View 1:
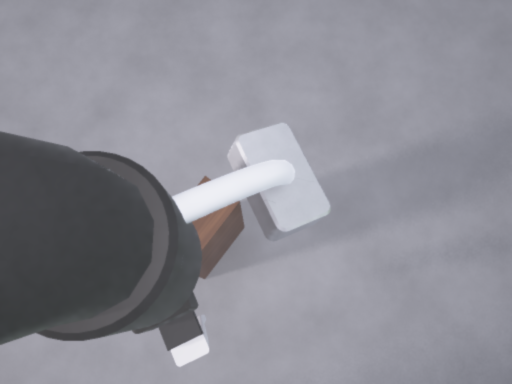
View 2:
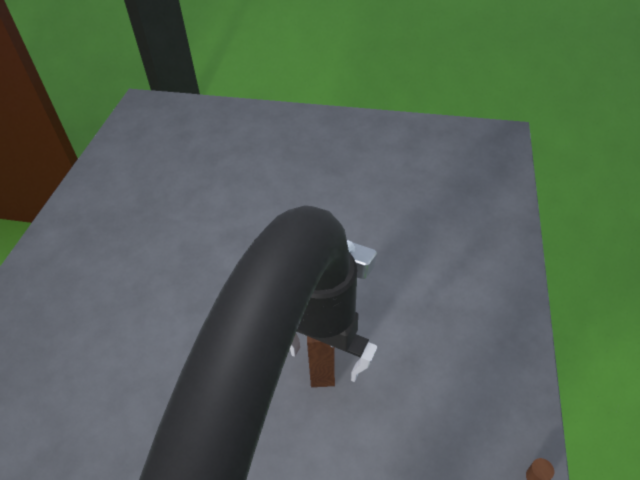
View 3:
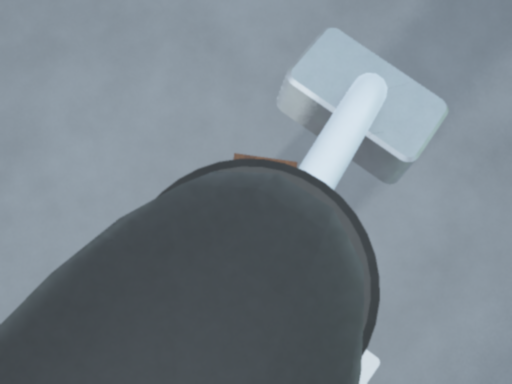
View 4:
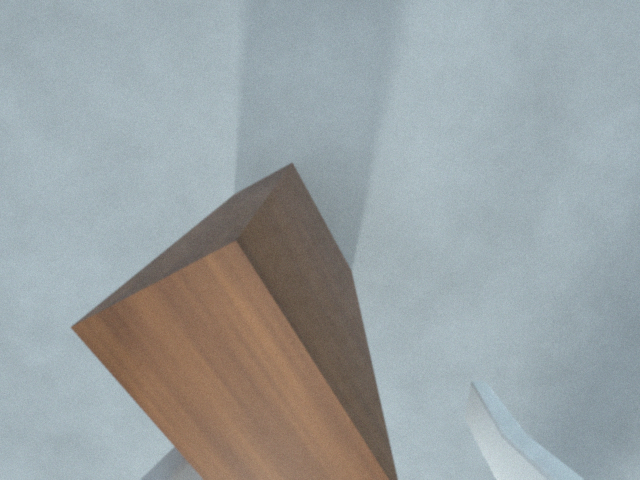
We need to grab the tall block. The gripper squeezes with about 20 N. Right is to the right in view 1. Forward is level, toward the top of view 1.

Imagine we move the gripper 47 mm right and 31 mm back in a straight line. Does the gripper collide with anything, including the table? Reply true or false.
true
